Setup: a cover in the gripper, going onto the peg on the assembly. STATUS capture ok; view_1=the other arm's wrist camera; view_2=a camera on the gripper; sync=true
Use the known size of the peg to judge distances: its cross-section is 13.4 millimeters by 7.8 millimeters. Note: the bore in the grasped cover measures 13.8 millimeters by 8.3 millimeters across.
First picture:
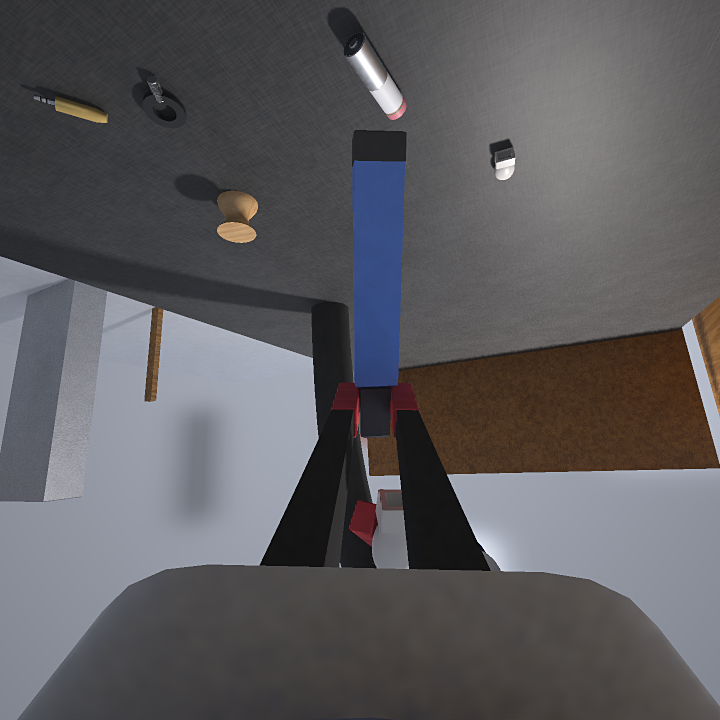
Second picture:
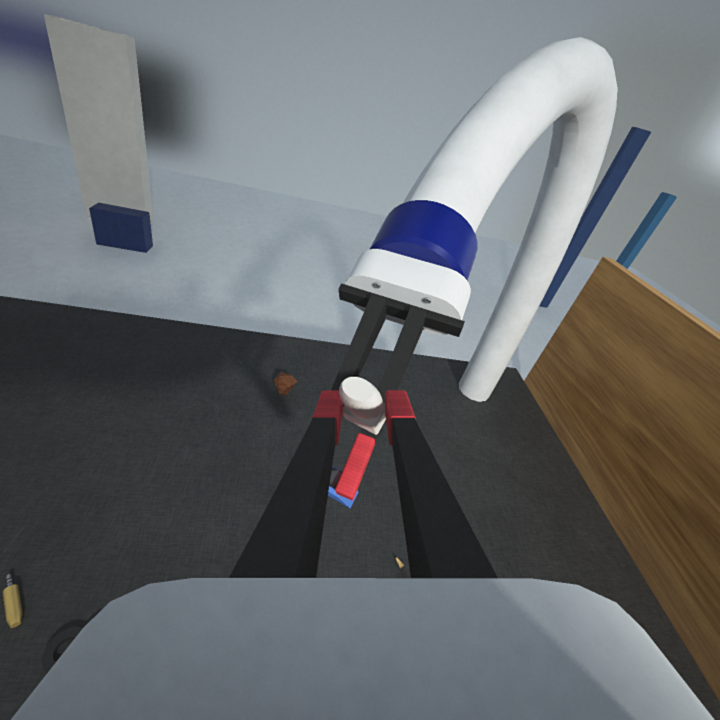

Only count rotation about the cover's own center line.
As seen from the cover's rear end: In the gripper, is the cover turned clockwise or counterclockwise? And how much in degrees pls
30° clockwise
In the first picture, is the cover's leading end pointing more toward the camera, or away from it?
toward
